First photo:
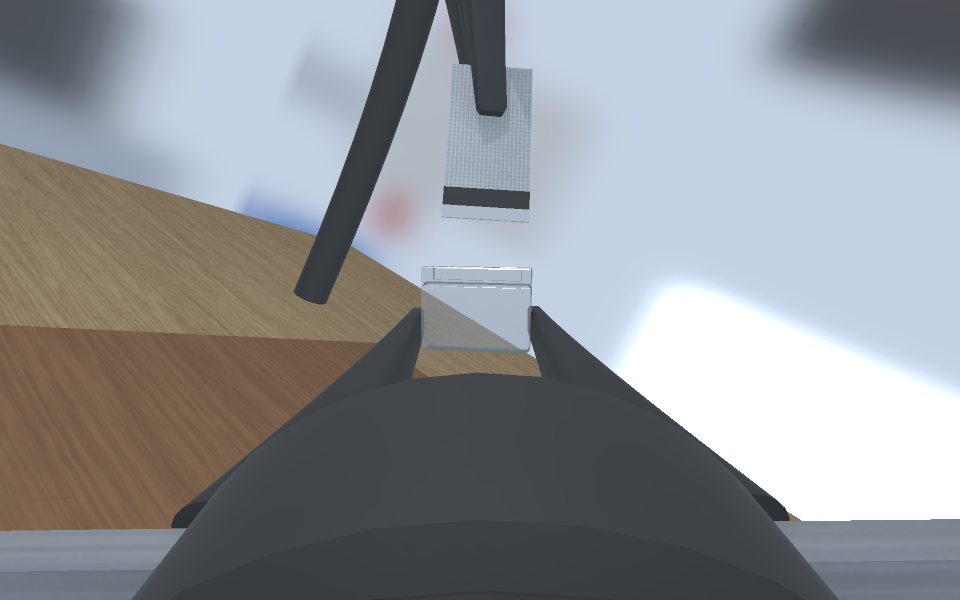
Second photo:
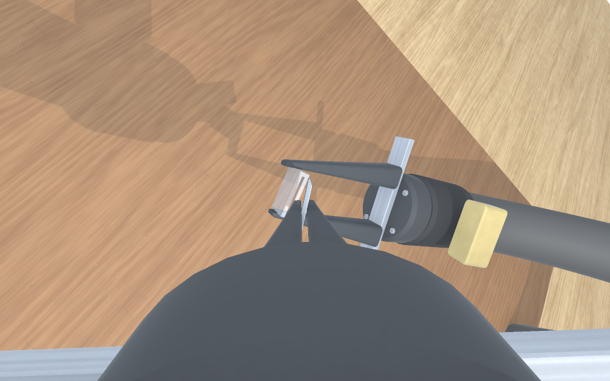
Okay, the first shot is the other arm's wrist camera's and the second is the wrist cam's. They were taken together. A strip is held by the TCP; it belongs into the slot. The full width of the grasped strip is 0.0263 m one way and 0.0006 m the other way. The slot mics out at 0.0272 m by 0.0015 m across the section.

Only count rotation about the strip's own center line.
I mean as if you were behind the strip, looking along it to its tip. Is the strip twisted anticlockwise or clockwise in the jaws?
Clockwise
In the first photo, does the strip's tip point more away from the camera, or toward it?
Toward
